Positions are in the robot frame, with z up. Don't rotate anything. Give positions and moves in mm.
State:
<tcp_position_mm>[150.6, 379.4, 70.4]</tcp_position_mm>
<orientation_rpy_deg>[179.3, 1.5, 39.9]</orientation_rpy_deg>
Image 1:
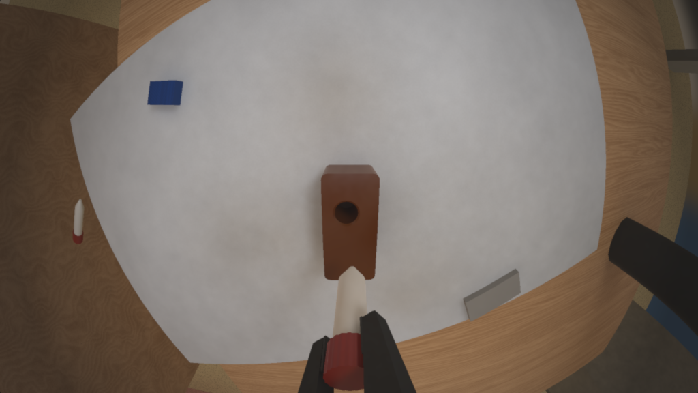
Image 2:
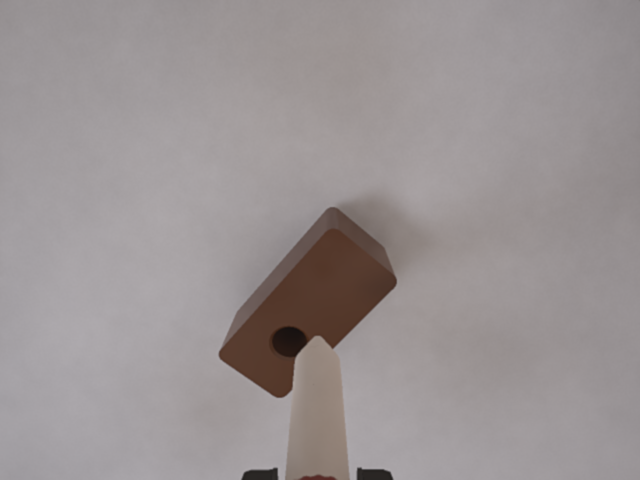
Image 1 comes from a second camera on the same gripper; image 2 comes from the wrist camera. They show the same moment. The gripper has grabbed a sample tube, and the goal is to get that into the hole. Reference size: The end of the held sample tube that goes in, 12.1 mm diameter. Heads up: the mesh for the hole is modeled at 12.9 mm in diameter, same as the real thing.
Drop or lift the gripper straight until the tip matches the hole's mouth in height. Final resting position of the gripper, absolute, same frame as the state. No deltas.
[150.6, 379.4, 46.6]
